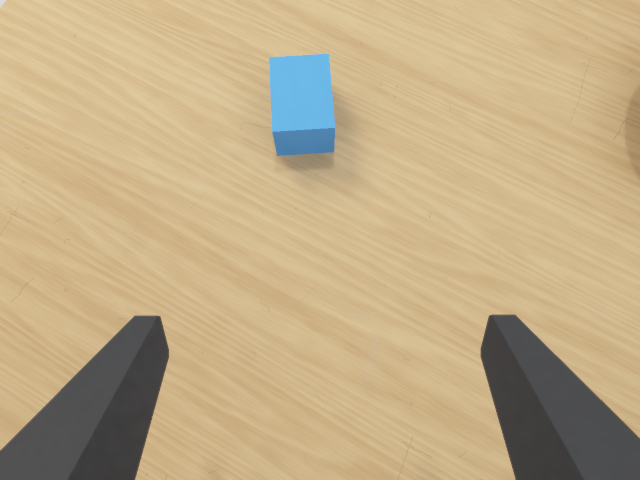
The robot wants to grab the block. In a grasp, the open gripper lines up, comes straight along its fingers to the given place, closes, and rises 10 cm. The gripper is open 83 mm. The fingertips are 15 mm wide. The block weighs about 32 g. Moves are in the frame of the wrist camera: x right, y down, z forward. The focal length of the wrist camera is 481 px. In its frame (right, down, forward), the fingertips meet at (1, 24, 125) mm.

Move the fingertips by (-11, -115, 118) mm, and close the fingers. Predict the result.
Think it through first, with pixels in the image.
Open fingertips: (217, 60) and (381, 59)
Their height above the table: 30 mm
Way in: clear.
The fingers overlap it by 3 mm from their tips.
Width at the pads: 31 mm
Once gripped, the pads press on it about 5° from head-on.
Weight: about 32 g
Center of mass: (302, 106)
The pads can hold that.
Answer: It's held firmly, and lifts cleanly.

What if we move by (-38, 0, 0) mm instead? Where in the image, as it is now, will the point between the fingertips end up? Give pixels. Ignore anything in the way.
(179, 333)

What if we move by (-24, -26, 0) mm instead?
(232, 232)

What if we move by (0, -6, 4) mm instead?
(324, 309)

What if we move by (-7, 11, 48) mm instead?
(303, 338)

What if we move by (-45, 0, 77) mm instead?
(214, 297)

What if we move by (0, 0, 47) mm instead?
(323, 307)

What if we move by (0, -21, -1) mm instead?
(324, 251)
